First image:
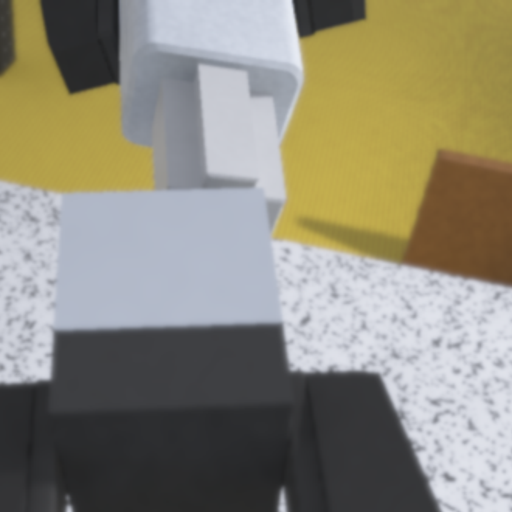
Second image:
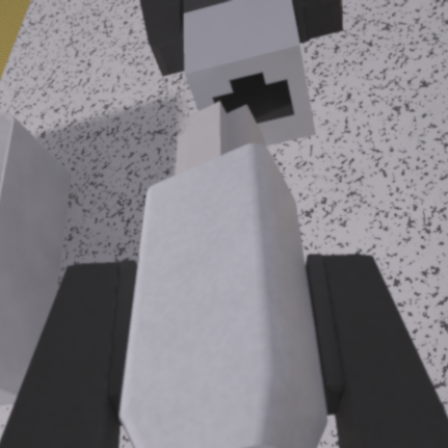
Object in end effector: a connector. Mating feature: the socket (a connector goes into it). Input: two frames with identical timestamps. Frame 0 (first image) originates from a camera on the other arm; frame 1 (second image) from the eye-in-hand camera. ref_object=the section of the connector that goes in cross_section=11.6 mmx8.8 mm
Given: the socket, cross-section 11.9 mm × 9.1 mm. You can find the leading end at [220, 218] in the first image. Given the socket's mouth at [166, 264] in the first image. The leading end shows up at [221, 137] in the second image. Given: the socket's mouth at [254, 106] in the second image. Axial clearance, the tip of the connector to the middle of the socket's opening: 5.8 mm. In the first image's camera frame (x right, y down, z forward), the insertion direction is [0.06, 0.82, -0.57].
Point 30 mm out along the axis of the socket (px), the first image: [158, 82]
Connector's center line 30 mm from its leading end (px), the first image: [202, 15]
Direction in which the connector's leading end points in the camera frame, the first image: [0.07, 0.89, -0.44]
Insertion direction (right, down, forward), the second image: [-0.07, -0.84, 0.54]
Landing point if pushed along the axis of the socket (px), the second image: [220, 112]
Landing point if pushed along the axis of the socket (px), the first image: [224, 259]
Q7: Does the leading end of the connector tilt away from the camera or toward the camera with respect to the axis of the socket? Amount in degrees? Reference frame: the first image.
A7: Away, 8°
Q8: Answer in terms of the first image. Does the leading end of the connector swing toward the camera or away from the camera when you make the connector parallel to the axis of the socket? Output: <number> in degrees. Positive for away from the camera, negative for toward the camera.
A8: -8
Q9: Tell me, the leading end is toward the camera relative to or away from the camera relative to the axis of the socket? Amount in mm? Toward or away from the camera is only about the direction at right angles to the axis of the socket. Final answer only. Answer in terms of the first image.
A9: 0 mm
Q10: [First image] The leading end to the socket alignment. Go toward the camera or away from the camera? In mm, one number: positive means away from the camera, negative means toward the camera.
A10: 0
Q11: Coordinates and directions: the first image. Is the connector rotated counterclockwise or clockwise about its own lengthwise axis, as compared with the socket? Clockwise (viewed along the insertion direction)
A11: Counterclockwise
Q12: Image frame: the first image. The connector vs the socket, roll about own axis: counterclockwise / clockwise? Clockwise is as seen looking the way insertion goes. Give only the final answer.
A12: Counterclockwise
